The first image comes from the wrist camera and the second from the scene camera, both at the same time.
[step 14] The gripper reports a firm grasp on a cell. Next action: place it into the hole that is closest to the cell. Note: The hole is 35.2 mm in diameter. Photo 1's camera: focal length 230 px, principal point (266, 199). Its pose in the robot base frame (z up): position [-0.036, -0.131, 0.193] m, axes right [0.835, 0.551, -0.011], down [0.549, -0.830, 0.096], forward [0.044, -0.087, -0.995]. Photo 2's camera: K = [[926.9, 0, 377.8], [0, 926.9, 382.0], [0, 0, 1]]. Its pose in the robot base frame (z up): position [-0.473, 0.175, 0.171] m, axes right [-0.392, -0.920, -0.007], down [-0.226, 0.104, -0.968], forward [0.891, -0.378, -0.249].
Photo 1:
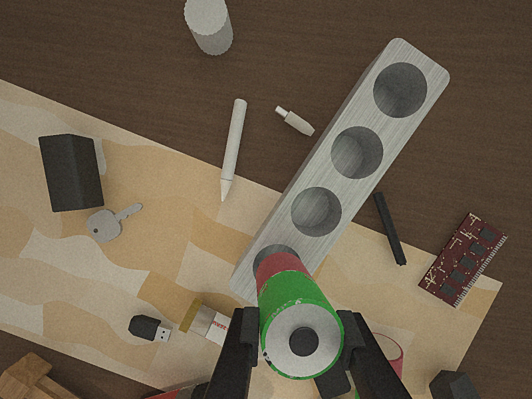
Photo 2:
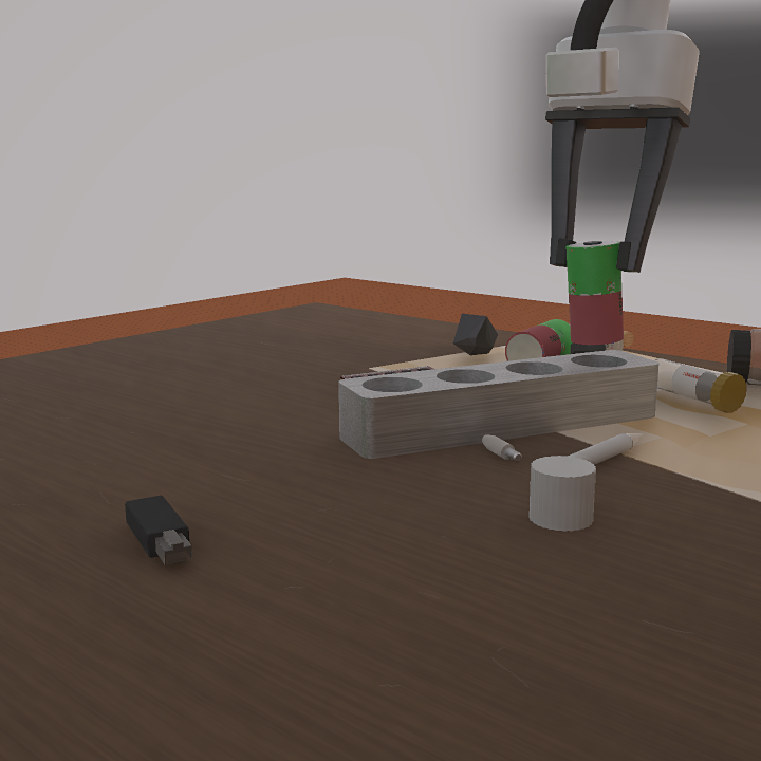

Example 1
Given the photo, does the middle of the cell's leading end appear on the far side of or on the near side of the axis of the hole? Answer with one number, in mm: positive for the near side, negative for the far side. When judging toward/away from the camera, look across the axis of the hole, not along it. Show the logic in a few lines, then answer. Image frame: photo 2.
Photo 2: leading end at (597, 339), hole at (598, 360)
Photo 1: leading end at (281, 276), hole at (277, 268)
Let g be the gap along the axis, d the offset away from photo 2's camera, and s the offset to the right in photo 2
s ≈ -1.7 mm
In photo 2 it looks 13.3 mm out along the axis: 0.98 g + 0.22 d = 13.3
In photo 1 it looks 5.4 mm out along the axis: 0.38 g + 0.9 d + 0.23 s = 5.4
Solving: g = 13.4 mm, d = 0.8 mm
=> -0.8
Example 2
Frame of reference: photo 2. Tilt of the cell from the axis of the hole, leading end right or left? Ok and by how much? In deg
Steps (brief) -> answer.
Leading end at (597, 339)
50 mm back along its center line: (593, 261)
If it were straight, that would be at (601, 261)
The difference has a component of 7.5 px left
At about 1.64 px/mm, that's 7.5 / 1.64 = 4.6 mm
Its back end leans asin(4.6 / 50) = 5° that way, so its leading end points right
=> Right, 5°
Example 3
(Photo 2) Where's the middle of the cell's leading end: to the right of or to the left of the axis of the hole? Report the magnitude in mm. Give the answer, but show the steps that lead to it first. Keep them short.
Leading end at (597, 339), hole at (598, 360)
Gap along the axis ≈ 13.5 mm
Pushed straight in, it lands at (595, 360)
Its miss has a component of 2.7 px left
Scale that way ≈ 1.6 px/mm
Offset = 2.7 / 1.6 = 1.7 mm
=> Left, 1.7 mm
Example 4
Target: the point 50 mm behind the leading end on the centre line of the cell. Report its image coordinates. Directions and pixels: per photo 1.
(297, 323)
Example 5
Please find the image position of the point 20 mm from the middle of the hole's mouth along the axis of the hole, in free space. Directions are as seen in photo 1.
(278, 281)
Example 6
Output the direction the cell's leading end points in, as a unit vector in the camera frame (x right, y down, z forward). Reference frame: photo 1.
[-0.08, -0.07, 0.99]
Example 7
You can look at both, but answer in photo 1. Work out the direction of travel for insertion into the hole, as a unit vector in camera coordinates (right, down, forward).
[0.01, -0.10, 1.00]
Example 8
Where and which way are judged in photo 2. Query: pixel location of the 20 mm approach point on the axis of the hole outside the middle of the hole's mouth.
(600, 330)
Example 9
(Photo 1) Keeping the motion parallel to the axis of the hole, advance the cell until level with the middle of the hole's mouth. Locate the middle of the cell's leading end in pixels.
(280, 268)
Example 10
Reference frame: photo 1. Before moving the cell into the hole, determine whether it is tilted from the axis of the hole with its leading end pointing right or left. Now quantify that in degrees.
Left, 5°
